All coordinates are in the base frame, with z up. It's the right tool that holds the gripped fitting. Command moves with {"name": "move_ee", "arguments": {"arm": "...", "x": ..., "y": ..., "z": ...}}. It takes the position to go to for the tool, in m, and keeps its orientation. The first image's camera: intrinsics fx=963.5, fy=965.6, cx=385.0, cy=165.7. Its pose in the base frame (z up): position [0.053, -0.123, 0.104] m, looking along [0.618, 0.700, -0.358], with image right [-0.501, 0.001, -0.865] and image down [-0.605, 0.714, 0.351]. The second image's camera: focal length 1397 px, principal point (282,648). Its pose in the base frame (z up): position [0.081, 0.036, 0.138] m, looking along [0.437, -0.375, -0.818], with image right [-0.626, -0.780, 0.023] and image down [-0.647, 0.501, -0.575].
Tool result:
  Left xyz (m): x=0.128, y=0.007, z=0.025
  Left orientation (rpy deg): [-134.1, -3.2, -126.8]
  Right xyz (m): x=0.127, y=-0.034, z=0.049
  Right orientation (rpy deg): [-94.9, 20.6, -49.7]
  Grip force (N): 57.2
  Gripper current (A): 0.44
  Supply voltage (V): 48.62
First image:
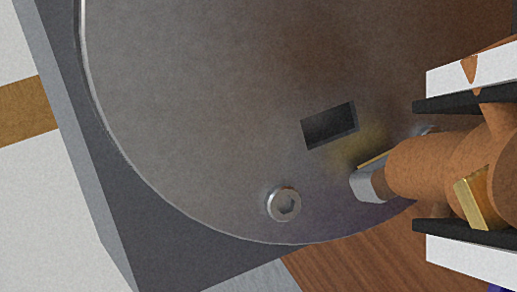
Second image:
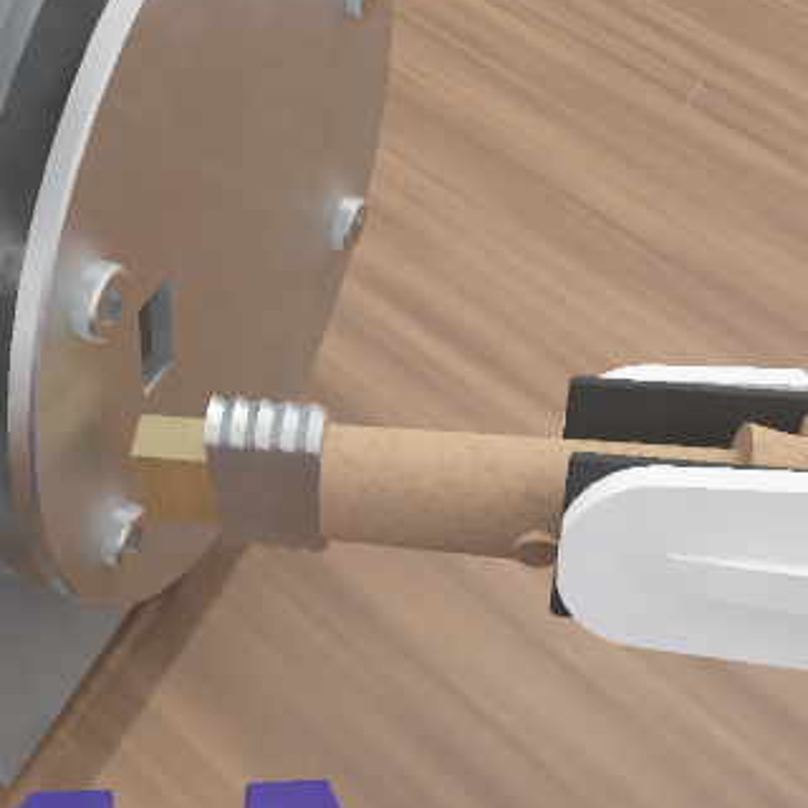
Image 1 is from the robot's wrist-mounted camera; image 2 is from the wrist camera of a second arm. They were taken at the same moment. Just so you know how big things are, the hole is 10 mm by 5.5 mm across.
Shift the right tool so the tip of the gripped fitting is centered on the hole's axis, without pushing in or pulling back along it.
{"name": "move_ee", "arguments": {"arm": "right", "x": 0.131, "y": -0.042, "z": 0.055}}
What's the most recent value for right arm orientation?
[-94.9, 20.6, -49.7]
